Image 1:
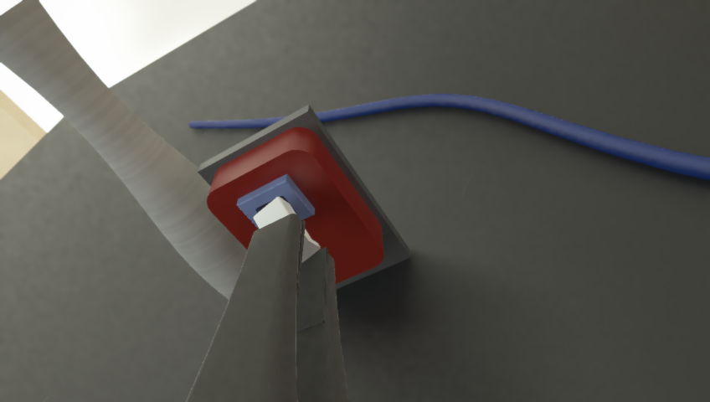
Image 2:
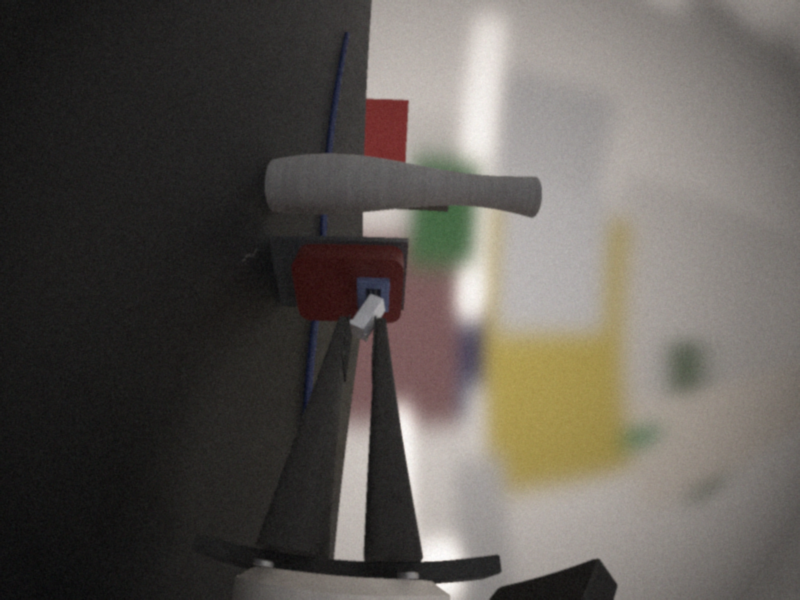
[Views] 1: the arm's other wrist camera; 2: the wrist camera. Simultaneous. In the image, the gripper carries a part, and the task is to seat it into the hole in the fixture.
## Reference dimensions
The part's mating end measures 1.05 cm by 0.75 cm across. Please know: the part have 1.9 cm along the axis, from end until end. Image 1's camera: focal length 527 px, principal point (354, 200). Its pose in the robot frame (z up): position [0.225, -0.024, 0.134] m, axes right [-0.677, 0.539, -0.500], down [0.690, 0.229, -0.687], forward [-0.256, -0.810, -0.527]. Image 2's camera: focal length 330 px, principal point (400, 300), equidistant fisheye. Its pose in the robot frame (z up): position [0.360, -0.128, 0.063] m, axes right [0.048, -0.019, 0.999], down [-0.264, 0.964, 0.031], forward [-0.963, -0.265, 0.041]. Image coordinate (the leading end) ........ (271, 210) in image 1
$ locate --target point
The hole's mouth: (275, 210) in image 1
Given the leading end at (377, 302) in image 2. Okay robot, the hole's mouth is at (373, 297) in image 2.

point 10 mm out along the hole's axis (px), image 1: (272, 230)
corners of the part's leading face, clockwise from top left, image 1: (252, 216), (277, 195), (290, 203), (265, 224)
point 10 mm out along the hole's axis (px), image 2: (372, 310)
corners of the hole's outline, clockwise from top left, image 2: (365, 288), (381, 288), (380, 306), (365, 305)
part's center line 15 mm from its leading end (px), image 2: (362, 325)
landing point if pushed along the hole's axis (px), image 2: (378, 298)
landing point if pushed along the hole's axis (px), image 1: (272, 204)
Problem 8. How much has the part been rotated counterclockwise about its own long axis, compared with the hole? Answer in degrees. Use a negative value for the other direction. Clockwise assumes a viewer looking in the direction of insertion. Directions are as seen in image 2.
2
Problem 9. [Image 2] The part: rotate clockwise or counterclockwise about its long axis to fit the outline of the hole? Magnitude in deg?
clockwise, 2°
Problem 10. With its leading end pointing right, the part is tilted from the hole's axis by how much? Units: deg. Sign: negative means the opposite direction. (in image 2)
26
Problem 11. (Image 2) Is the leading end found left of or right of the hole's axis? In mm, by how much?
right, 2.6 mm
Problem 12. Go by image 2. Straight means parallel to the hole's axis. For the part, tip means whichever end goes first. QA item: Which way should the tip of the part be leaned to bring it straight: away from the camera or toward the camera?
The tip should be leaned 21° away from the camera.
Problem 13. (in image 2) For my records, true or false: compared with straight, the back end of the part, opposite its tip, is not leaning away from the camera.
False
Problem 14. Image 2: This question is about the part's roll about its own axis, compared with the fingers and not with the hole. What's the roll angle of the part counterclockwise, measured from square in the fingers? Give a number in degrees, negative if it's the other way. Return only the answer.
7
